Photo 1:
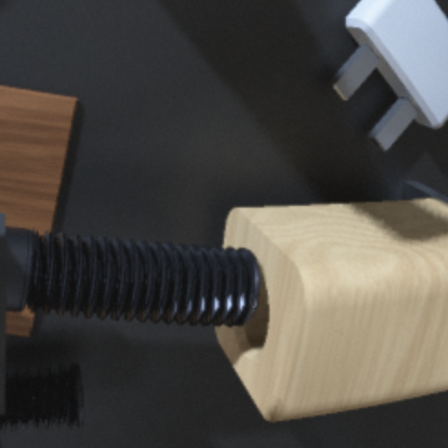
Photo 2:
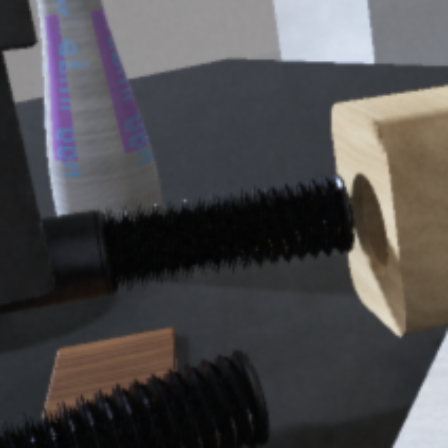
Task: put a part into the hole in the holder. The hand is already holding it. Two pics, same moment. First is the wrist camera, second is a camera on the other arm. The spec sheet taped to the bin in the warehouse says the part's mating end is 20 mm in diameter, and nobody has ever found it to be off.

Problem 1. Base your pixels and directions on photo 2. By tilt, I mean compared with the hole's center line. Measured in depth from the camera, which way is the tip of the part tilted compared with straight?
Toward the camera

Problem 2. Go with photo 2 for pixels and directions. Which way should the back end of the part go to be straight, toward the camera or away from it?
Toward the camera, by 6.2°.

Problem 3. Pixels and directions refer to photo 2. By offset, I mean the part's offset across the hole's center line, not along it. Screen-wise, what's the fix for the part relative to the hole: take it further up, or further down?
Take it further down on the screen.

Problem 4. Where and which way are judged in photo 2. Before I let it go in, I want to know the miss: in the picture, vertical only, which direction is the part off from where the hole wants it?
Up

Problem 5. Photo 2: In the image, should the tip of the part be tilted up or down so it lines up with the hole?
up

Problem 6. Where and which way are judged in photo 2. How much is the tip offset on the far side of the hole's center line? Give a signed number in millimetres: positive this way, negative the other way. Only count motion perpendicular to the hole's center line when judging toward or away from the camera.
6

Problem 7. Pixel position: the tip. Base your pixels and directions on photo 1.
(244, 287)

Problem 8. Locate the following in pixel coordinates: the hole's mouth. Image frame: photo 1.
(249, 309)

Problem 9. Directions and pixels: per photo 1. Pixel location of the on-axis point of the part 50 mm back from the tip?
(42, 272)

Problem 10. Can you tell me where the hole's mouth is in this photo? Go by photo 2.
(369, 225)

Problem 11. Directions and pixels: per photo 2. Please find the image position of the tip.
(345, 212)

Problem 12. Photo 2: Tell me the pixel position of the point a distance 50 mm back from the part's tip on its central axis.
(126, 248)

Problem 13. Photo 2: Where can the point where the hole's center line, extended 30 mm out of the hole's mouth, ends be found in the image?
(242, 252)

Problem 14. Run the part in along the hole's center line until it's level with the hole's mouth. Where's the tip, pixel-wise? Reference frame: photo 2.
(358, 210)

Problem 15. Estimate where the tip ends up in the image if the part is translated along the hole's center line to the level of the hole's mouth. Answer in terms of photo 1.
(256, 286)

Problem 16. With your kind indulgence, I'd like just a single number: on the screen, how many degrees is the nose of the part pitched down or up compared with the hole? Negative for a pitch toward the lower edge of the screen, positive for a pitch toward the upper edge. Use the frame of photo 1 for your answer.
-5.6°

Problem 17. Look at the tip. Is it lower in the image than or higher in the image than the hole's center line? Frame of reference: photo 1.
higher

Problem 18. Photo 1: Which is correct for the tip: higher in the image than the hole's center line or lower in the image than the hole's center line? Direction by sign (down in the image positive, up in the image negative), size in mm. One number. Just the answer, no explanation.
-6
